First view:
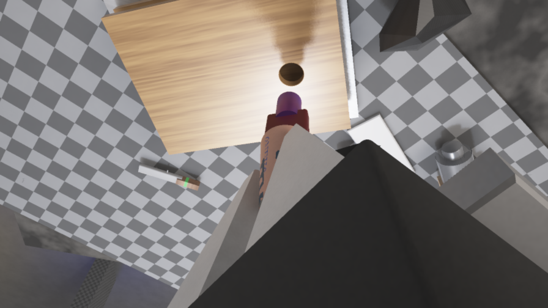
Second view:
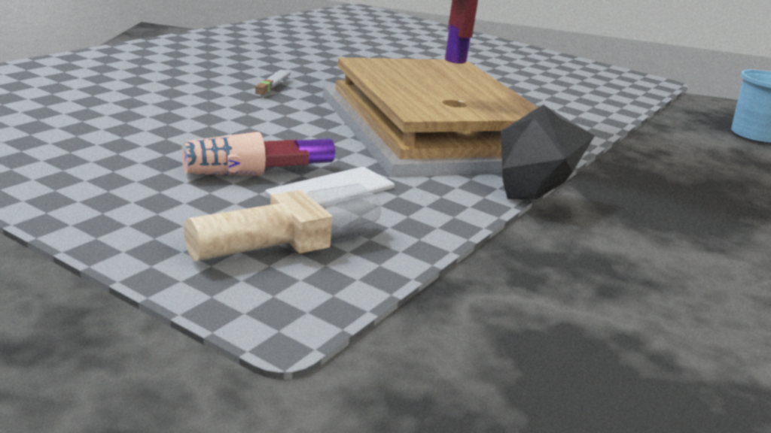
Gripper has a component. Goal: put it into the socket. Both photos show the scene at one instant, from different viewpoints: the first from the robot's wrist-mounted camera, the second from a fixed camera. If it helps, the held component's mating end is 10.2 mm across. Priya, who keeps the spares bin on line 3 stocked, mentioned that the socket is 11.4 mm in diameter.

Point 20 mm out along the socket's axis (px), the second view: (461, 61)
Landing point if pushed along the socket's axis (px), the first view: (290, 80)
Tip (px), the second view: (455, 60)
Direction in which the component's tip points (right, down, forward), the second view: [-0.11, 0.89, 0.44]

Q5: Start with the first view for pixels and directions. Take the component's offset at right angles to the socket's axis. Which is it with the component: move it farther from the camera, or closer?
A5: Move it closer to the camera, 3 mm.

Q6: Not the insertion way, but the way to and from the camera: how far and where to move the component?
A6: 3 mm closer to the camera
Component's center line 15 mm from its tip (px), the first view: (287, 121)
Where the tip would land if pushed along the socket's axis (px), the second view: (448, 103)
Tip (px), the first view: (289, 101)

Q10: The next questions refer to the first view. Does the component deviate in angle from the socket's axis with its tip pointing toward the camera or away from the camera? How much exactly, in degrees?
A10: 0°
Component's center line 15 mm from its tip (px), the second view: (460, 27)
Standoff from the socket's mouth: 20 mm
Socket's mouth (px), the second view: (454, 103)
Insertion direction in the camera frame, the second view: [-0.11, 0.89, 0.44]
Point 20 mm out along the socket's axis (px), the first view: (289, 96)
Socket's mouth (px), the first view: (291, 74)

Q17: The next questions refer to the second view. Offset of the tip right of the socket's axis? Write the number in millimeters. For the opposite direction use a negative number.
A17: -3

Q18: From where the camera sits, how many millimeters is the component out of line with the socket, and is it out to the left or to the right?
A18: 3 mm, to the left
